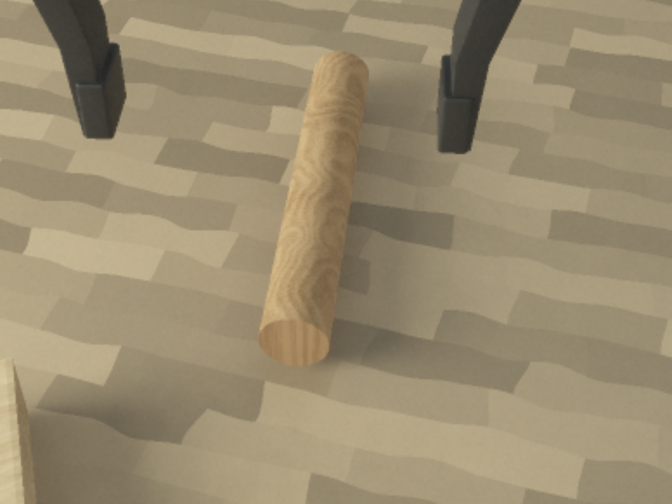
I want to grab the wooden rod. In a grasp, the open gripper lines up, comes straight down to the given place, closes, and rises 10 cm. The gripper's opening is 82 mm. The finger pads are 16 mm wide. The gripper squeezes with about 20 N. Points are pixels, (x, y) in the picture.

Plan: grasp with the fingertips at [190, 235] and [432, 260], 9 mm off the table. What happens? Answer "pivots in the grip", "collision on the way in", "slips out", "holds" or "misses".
holds
